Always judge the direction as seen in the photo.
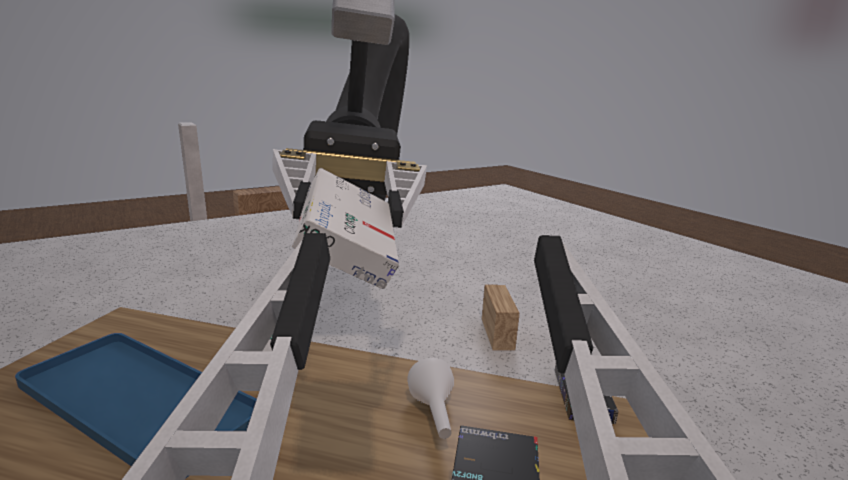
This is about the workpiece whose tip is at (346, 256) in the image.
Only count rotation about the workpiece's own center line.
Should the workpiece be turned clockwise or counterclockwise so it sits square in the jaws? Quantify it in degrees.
Counterclockwise, 23 deg
